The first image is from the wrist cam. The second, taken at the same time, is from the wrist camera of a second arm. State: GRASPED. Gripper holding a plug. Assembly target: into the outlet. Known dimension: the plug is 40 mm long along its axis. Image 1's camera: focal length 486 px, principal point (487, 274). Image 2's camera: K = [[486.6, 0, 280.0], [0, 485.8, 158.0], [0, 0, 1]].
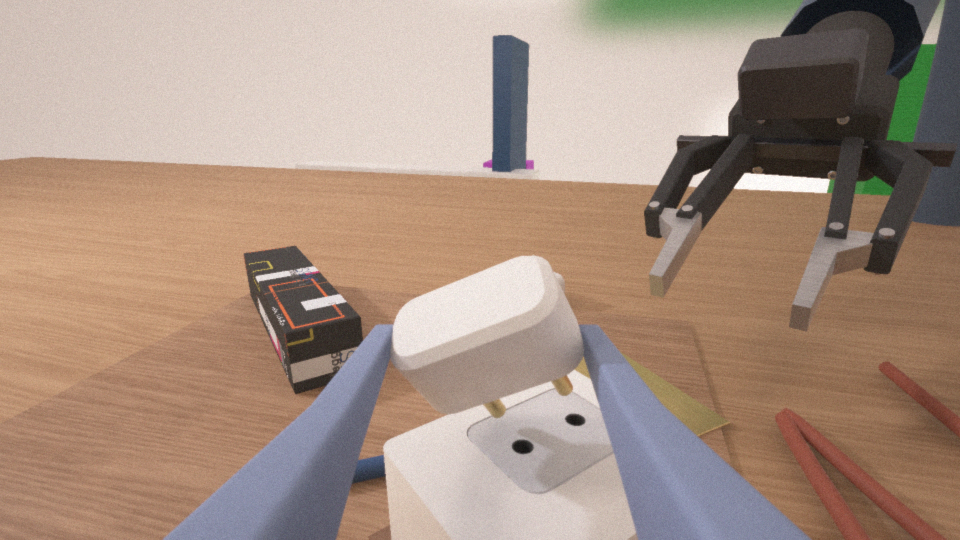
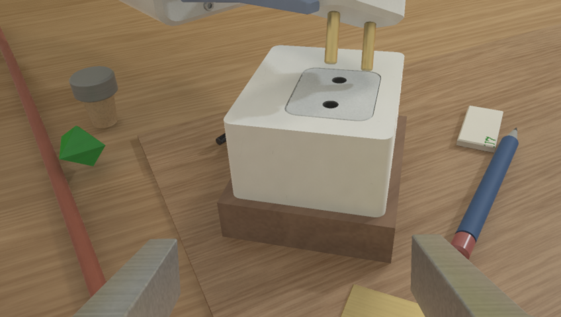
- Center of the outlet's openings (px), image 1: (550, 432)
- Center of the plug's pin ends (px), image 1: (532, 400)
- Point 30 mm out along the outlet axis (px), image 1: (555, 331)
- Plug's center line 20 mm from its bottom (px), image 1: (502, 357)
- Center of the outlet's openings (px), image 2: (335, 91)
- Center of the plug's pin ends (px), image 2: (349, 67)
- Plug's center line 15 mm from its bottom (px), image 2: (352, 24)
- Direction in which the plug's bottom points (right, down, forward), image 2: [-0.07, 1.00, 0.06]
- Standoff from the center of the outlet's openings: 0.0087 m
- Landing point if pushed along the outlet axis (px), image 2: (348, 89)
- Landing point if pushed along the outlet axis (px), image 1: (531, 428)
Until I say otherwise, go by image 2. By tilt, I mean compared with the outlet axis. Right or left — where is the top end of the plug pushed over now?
It is pushed over to the right.
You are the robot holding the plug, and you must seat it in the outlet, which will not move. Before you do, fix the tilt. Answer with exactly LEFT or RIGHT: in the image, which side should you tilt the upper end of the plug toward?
LEFT
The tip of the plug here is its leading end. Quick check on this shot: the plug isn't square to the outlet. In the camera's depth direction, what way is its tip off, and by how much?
Toward the camera, 32.4°
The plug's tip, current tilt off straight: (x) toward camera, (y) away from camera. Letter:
x
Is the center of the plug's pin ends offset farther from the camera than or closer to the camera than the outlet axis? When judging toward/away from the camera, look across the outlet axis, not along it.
Farther
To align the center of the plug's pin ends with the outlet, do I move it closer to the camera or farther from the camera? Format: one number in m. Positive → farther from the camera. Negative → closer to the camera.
-0.0023
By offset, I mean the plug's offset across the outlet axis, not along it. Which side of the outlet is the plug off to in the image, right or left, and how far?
Right, 4.8 mm
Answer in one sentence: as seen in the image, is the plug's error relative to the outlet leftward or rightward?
Its error is rightward.
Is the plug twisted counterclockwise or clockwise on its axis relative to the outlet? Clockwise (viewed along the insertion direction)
Clockwise
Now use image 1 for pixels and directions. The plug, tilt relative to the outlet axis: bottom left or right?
Right
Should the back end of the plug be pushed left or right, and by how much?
Right, 21.5°
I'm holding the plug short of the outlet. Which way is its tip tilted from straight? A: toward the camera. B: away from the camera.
B
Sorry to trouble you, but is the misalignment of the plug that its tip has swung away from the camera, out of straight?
Yes
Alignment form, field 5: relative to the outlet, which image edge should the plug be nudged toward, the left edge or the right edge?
Right edge
